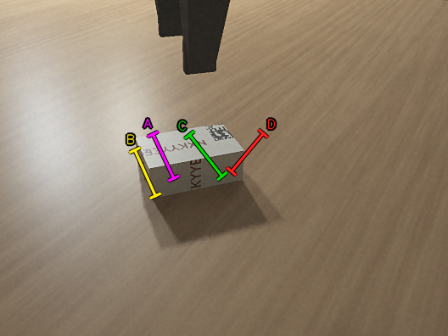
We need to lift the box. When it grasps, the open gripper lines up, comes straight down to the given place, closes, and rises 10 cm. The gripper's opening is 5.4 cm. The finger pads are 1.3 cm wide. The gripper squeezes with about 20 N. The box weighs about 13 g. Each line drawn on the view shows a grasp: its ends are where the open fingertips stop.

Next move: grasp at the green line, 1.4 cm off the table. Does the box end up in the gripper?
Yes.
